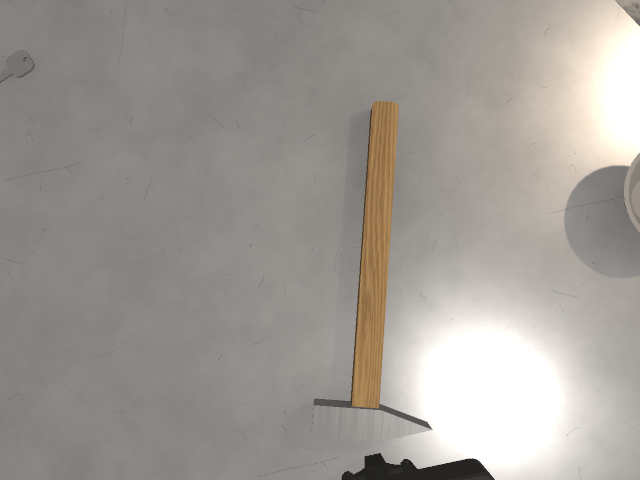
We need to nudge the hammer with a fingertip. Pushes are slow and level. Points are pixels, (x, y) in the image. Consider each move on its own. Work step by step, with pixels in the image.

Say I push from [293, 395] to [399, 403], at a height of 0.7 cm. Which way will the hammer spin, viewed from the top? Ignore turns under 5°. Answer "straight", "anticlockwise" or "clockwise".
Center of mass: [361, 395]
Looking along the push, its line passes 0.5 cm right of the center of mass.
Pushing on the right turns it counterclockwise.
Answer: anticlockwise

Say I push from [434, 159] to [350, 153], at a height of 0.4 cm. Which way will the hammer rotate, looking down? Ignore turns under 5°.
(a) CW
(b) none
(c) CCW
Center of mass: [361, 395]
Looking along the push, its line passes 18.7 cm right of the center of mass.
Pushing on the right turns it counterclockwise.
Answer: c
